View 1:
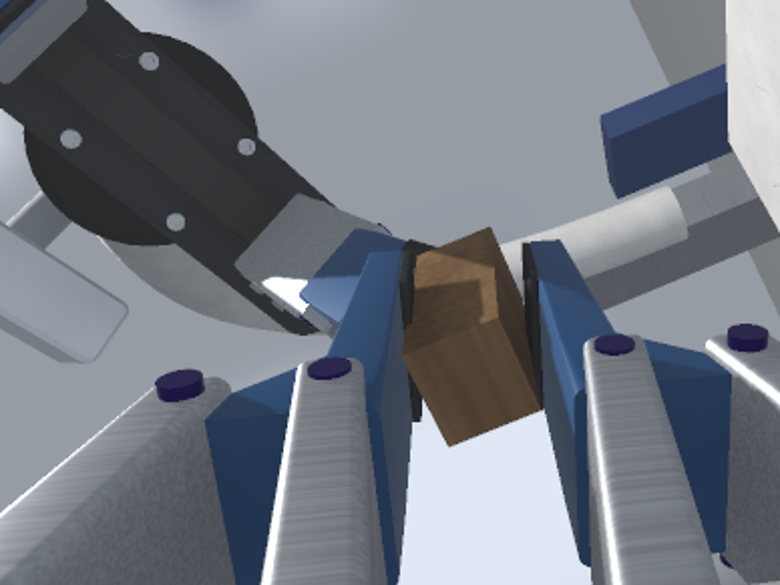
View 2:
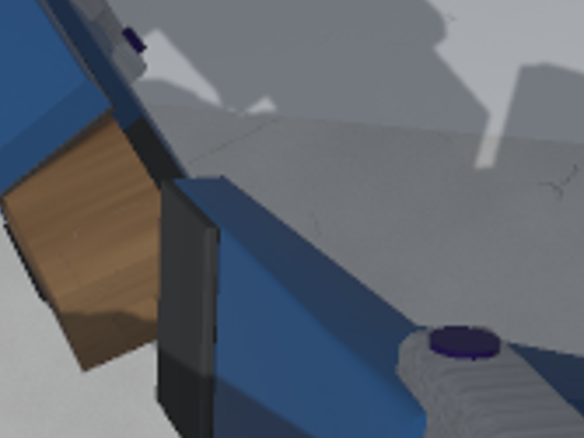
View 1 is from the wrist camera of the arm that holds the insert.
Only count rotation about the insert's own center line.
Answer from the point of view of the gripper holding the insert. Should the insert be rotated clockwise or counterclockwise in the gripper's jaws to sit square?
clockwise
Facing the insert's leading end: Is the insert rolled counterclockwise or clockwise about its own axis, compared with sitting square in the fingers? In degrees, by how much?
clockwise, 20 deg
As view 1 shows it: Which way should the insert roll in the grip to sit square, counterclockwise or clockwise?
clockwise
